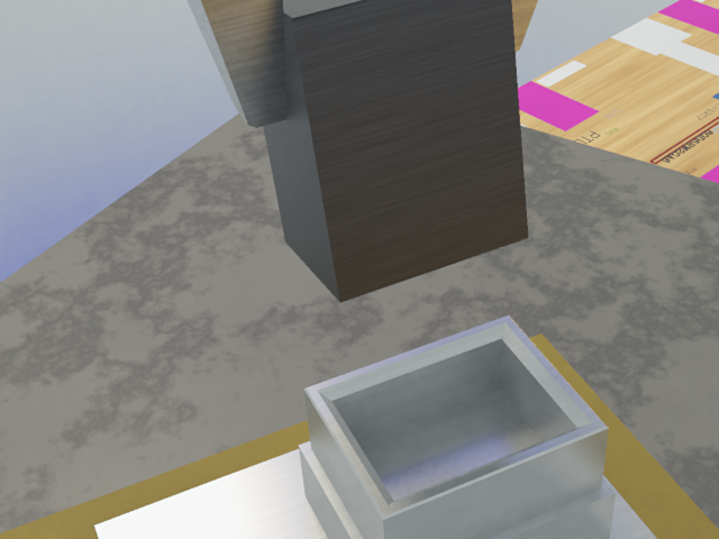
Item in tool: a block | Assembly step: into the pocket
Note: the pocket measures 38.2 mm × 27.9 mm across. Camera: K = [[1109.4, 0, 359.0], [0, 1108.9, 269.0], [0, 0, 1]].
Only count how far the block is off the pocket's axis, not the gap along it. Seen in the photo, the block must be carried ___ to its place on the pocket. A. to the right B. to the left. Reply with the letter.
A
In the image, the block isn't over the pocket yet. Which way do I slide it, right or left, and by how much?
Right, 8.3 mm
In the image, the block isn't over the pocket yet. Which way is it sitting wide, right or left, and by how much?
Left, 8.3 mm
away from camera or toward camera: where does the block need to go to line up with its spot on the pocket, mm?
toward camera, 15.3 mm
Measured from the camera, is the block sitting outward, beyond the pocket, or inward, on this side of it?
Outward
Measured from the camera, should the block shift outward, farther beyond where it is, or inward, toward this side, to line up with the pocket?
Inward
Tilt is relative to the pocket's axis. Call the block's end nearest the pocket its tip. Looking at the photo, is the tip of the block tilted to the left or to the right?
To the right.
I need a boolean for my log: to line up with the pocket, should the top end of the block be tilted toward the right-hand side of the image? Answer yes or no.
yes
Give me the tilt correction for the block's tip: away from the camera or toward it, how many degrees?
Away from the camera, 9°
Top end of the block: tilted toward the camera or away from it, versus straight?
Away
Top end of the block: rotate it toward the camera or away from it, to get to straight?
Toward
